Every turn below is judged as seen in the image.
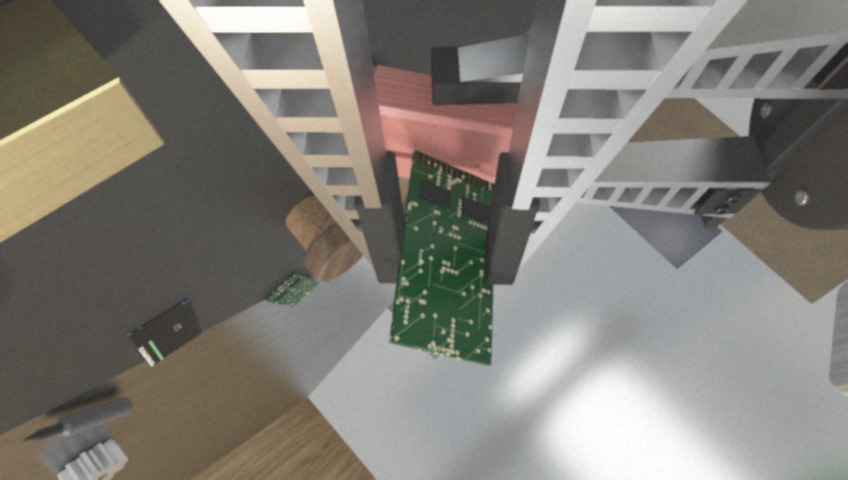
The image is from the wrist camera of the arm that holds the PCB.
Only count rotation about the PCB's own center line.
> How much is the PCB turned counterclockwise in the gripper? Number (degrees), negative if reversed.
-31

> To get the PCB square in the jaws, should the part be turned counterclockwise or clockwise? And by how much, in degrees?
31 degrees counterclockwise
